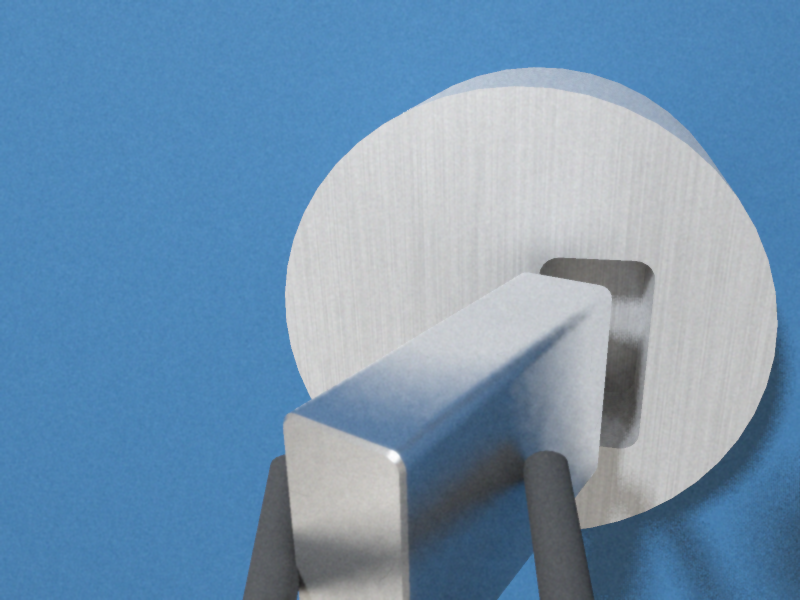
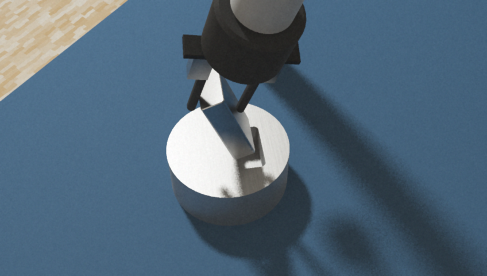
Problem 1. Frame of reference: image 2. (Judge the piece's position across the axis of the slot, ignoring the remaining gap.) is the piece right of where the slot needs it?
no
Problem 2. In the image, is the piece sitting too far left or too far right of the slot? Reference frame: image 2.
Left
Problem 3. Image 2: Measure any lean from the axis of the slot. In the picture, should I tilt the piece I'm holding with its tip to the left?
Yes
